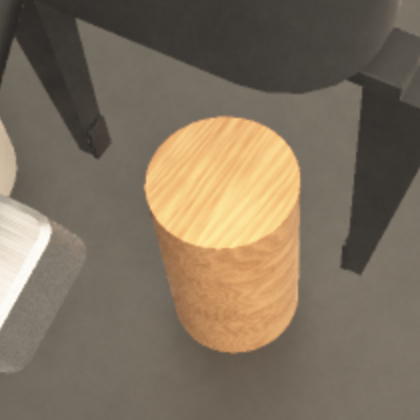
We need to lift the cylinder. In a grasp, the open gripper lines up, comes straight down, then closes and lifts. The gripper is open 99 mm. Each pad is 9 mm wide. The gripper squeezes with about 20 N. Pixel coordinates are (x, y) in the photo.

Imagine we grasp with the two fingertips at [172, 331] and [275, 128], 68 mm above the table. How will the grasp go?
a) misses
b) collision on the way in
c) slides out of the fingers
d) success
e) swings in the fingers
d
